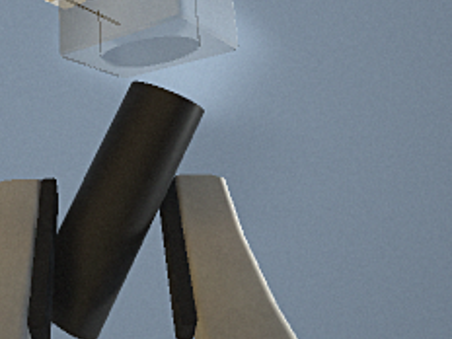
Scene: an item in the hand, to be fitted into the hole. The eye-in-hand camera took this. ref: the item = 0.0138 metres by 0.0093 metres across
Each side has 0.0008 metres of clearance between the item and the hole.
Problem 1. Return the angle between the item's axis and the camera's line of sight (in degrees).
81°
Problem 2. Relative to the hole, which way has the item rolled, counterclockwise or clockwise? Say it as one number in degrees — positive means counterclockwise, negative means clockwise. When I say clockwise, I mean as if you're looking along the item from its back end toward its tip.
22
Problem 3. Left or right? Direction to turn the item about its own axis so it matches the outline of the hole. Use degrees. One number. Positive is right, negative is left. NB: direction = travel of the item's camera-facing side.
22
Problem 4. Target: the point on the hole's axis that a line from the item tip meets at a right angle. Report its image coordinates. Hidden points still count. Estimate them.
[150, 99]
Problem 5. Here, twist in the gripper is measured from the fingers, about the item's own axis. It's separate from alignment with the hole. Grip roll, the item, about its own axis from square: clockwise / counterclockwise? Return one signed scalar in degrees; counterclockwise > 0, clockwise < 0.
-27
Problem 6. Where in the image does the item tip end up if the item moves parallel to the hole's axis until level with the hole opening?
[163, 50]
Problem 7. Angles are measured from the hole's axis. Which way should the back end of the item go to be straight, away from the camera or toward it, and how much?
Toward the camera, 5 degrees.
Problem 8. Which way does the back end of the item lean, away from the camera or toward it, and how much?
Away from the camera, 5 degrees.
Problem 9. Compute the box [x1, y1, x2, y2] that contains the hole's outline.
[100, 36, 199, 67]
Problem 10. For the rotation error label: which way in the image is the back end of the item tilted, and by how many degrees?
Left, 29°
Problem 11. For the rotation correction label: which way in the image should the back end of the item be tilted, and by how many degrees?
Right, 29°
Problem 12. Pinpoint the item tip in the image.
[166, 96]
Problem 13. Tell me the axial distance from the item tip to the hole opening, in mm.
6.8 mm
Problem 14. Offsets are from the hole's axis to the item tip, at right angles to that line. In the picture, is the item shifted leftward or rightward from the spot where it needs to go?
It's shifted rightward.
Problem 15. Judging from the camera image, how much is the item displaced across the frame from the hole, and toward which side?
2.1 mm toward the right
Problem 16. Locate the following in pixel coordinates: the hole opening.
[148, 53]
